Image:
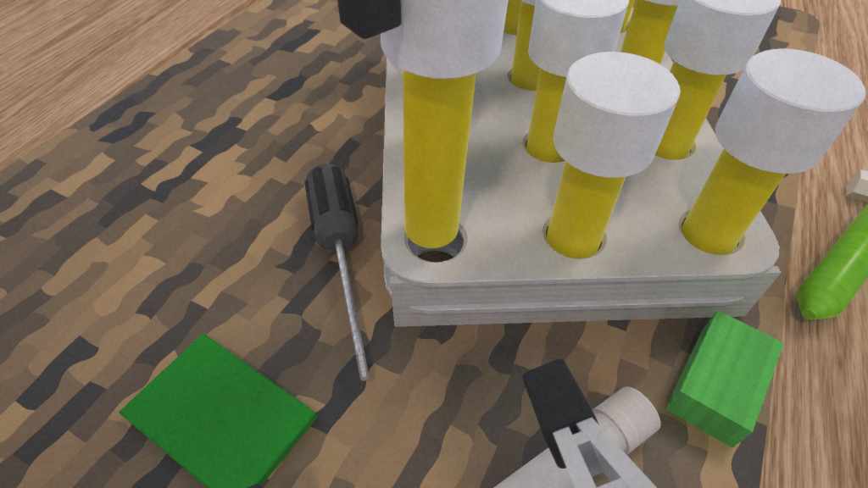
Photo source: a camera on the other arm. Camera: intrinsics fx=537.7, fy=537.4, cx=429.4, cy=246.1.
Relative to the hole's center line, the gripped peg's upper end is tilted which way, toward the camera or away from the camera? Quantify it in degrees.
2° toward
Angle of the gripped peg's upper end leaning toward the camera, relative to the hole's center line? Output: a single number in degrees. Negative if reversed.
2
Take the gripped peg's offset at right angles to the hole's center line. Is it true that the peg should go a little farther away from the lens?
No
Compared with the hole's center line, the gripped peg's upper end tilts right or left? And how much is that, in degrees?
2° right
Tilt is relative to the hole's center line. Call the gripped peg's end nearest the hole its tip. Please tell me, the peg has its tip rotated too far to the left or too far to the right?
Too far to the left.
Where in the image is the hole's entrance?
[435, 237]
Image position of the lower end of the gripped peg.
[431, 228]
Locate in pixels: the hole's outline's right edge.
[463, 238]
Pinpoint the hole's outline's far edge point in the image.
[435, 217]
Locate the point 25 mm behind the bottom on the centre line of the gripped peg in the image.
[433, 179]
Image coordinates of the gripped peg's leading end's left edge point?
[407, 227]
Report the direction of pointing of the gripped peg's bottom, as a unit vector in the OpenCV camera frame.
[-0.03, 0.61, 0.79]
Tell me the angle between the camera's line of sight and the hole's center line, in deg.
41
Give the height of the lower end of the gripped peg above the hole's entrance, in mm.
3.7
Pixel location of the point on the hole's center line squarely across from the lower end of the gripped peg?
[435, 231]
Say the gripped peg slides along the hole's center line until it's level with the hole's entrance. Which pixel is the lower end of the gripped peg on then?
[431, 235]
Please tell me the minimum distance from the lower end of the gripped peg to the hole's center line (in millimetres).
2.1
